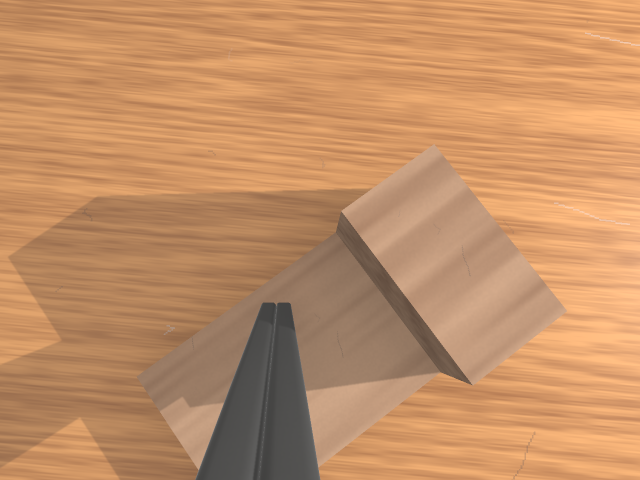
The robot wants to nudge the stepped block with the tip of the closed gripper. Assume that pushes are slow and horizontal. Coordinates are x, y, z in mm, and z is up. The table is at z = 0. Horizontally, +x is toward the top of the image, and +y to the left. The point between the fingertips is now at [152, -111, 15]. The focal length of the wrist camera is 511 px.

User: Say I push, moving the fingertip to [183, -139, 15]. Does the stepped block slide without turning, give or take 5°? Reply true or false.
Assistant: false

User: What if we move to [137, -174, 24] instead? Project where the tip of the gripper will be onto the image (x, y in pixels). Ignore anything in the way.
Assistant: [523, 372]

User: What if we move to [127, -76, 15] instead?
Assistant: [148, 408]
